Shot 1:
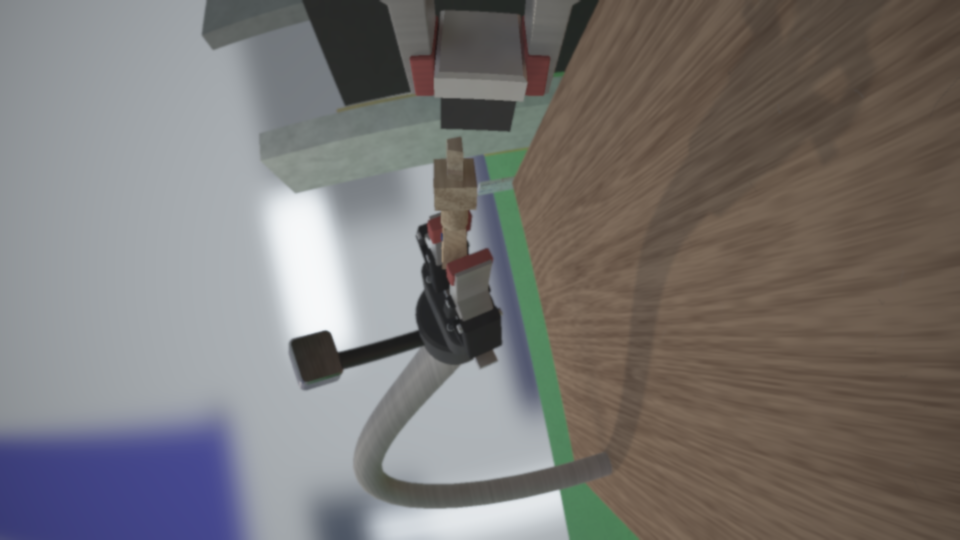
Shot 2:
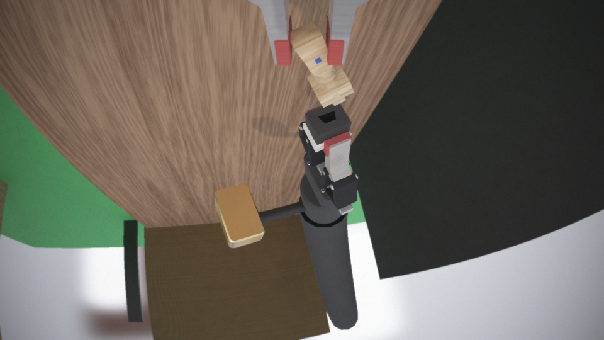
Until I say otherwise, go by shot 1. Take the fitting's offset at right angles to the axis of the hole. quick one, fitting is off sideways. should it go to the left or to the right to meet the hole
to the right
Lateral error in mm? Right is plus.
-6 mm
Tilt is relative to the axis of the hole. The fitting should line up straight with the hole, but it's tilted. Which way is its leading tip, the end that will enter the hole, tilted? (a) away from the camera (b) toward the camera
a
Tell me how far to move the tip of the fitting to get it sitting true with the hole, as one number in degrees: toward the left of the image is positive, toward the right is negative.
-2°
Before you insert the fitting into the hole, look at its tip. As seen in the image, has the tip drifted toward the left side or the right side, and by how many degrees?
The left side, 2 degrees
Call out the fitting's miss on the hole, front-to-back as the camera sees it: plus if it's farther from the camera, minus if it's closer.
+2 mm
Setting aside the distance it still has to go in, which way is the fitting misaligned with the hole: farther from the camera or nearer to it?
Farther
